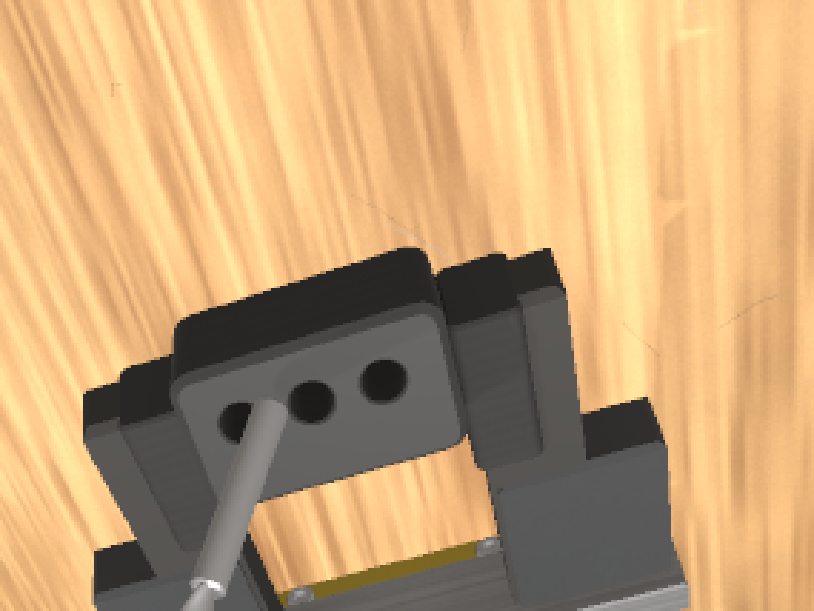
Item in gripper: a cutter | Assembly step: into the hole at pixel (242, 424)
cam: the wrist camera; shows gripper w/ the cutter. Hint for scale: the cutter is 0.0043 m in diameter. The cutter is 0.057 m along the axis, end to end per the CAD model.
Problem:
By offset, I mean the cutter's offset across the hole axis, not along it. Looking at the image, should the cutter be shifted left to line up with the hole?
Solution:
Yes

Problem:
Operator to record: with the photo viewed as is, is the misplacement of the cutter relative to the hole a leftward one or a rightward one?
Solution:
Rightward

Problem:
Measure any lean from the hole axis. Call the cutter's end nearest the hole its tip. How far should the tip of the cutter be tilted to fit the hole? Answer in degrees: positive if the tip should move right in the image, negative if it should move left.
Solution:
-19°

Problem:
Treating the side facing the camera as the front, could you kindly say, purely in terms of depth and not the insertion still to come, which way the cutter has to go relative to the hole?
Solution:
Toward the back

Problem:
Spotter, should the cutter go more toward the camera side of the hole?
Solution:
No

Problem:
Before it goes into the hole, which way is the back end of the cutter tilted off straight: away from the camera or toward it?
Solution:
The back end is tilted 25° away from the camera.
